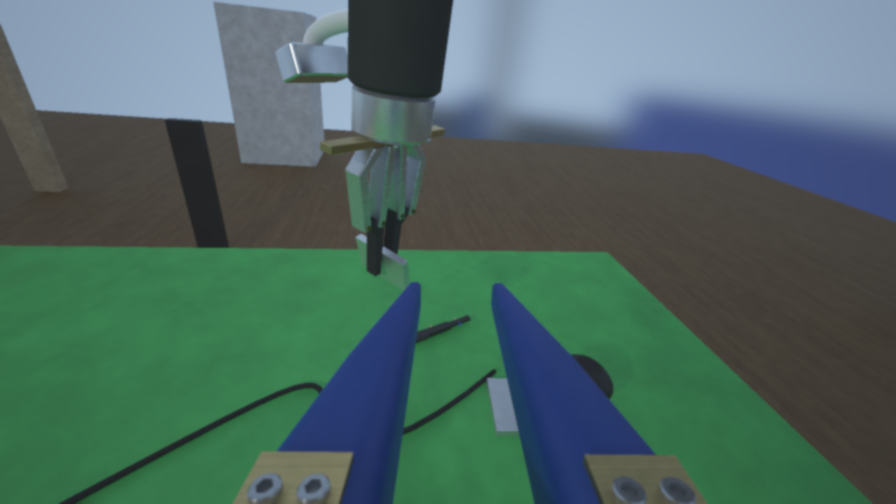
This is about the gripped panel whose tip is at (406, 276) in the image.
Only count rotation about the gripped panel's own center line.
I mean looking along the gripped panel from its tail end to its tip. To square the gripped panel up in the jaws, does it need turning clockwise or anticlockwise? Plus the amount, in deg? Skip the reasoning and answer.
anticlockwise, 14.6°
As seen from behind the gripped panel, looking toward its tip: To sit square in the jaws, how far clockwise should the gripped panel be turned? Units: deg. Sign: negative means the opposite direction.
-14.6
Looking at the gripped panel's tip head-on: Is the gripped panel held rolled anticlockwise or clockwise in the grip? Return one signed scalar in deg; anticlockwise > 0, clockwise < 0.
14.6
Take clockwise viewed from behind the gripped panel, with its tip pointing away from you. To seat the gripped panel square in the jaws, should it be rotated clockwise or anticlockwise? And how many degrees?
anticlockwise, 14.6°
